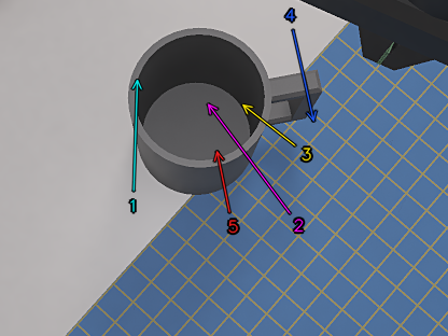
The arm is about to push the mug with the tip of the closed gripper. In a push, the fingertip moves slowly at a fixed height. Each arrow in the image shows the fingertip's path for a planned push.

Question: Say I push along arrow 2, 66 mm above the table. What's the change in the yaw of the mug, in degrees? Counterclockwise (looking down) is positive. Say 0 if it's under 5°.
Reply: 0
